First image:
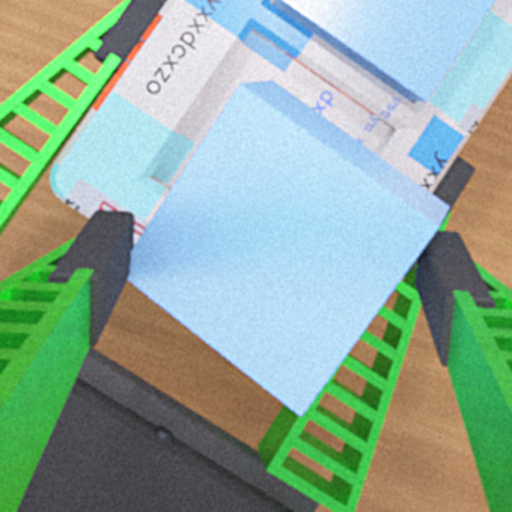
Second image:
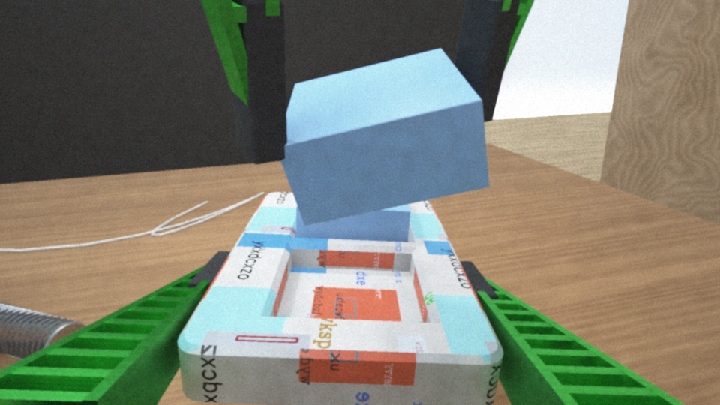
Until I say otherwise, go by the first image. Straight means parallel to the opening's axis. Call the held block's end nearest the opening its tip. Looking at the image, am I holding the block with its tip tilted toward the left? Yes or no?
No
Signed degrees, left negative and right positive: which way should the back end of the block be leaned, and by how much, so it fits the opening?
+21°
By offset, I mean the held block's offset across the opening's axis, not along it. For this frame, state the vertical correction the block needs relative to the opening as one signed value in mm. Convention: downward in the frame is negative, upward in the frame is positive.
+12.2 mm
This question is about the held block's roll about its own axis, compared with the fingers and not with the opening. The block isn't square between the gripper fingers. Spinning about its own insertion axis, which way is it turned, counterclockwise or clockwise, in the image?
clockwise
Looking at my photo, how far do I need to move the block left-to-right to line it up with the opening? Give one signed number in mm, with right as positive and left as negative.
-1.5 mm
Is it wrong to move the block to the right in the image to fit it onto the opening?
Yes
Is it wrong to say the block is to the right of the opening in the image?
No
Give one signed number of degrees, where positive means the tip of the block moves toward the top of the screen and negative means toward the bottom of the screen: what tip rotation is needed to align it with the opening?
-2
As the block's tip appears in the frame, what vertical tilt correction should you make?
Tip tilted down
